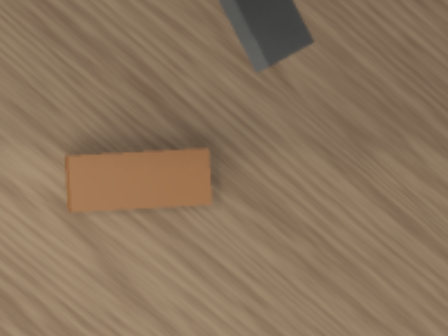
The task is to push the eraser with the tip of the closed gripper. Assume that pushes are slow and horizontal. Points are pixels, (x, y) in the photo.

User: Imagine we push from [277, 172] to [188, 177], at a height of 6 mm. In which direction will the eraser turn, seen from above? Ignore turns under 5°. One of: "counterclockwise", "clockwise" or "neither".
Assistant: neither
